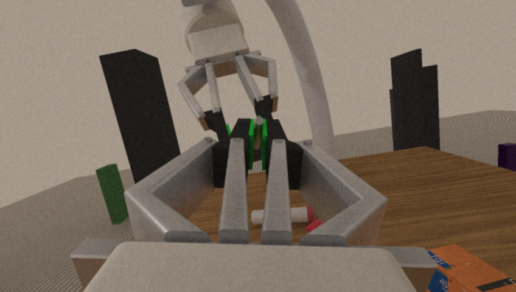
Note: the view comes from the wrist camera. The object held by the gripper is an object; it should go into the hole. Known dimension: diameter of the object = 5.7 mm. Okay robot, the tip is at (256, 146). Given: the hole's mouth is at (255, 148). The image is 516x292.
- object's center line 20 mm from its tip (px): (257, 137)
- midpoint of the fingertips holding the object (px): (258, 134)
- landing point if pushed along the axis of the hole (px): (256, 151)
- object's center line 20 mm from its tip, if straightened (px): (256, 138)

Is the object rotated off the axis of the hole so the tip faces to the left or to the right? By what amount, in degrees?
2° left

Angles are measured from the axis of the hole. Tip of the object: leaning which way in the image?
Left

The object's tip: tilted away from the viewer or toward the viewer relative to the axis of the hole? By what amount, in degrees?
1° toward

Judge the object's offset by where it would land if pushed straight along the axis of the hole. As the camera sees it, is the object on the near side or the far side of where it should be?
the near side

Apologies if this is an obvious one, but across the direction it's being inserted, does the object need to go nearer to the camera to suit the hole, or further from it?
further
